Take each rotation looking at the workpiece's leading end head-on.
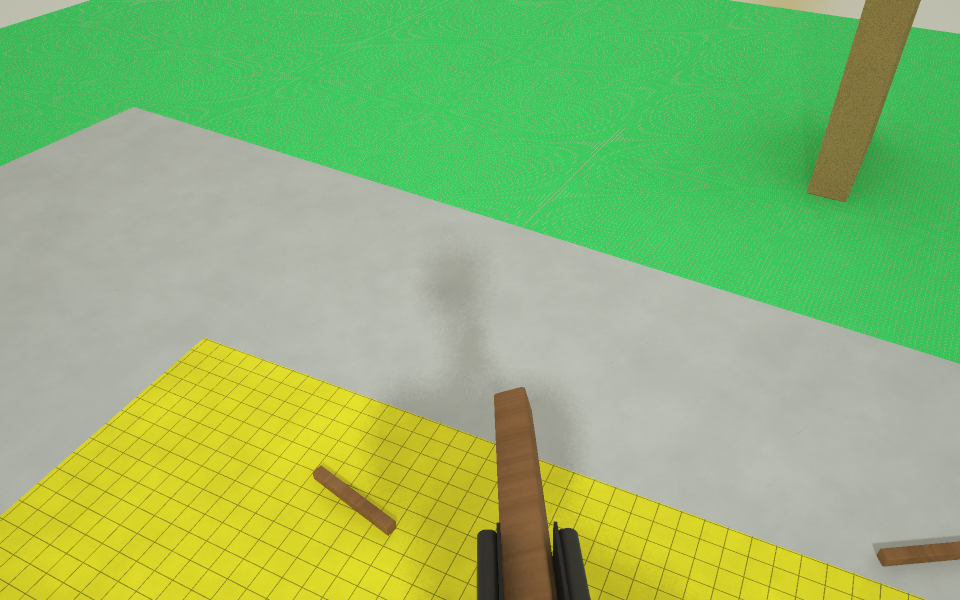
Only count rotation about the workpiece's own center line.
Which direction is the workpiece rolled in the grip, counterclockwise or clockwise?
Clockwise
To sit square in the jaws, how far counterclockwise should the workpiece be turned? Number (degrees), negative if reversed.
+15.3
